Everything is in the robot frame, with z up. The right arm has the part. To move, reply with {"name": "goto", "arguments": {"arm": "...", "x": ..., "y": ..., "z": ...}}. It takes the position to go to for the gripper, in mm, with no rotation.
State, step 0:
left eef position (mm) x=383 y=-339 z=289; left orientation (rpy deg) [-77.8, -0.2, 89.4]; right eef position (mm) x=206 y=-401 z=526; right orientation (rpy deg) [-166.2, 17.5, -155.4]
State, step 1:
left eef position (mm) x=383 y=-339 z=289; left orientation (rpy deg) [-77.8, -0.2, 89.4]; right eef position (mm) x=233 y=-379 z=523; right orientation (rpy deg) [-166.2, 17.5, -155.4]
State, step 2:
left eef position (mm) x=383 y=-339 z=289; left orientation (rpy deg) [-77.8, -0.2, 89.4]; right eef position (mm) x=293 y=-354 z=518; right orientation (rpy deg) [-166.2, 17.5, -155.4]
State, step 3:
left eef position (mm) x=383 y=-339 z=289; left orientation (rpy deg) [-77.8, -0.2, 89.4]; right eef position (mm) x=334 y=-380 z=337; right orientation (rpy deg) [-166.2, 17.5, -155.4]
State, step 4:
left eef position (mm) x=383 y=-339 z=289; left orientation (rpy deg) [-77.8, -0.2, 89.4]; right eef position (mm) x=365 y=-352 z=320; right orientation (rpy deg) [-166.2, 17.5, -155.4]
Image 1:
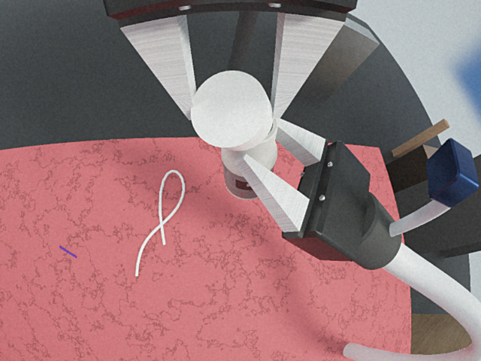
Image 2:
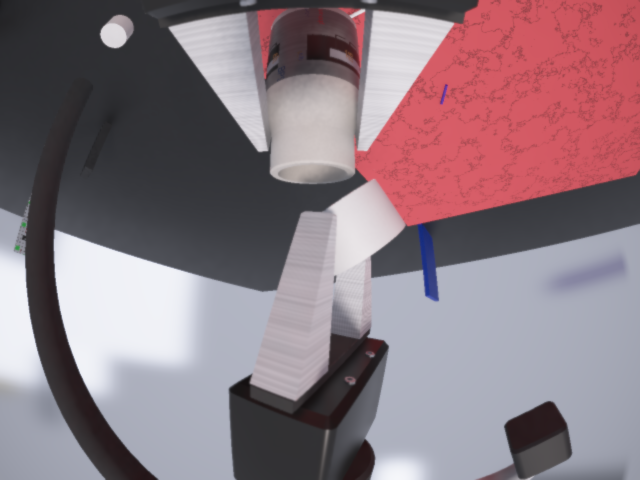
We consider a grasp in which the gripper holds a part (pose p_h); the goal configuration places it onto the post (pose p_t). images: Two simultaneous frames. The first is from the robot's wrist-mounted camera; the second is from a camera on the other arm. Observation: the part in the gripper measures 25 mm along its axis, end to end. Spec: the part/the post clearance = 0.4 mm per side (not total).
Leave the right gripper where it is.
{"name": "goto", "arguments": {"arm": "right", "x": 365, "y": -352, "z": 320}}
